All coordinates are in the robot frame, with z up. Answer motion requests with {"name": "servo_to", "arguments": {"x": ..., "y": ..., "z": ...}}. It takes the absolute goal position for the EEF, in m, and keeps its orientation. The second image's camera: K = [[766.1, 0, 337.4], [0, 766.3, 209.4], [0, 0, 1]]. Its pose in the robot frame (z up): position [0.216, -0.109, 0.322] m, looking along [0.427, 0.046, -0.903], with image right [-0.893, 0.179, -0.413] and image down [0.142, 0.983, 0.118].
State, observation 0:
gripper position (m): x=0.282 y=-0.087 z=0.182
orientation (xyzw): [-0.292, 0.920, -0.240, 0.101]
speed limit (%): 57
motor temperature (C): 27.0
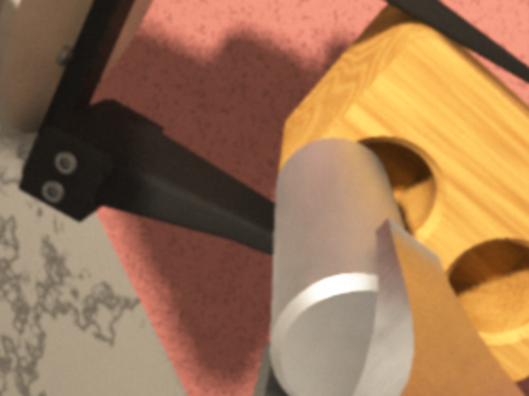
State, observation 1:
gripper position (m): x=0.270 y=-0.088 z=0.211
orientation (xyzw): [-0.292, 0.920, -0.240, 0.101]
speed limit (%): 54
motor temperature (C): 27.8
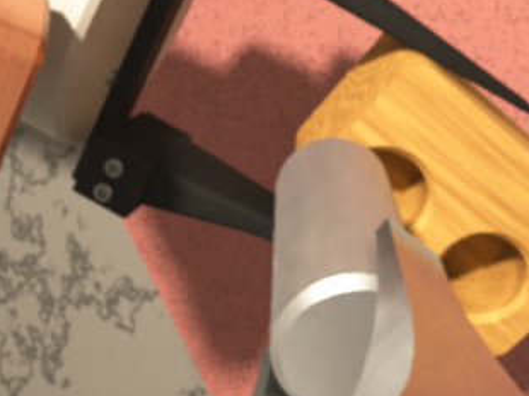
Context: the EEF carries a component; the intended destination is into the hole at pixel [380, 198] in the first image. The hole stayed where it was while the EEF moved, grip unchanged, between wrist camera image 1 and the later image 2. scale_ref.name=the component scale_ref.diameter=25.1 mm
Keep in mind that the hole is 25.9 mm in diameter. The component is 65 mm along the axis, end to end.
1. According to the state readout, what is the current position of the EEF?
x=0.270 y=-0.088 z=0.211

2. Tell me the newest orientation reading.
[-0.292, 0.920, -0.240, 0.101]

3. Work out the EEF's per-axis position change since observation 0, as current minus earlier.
x=-0.012 y=-0.001 z=0.029
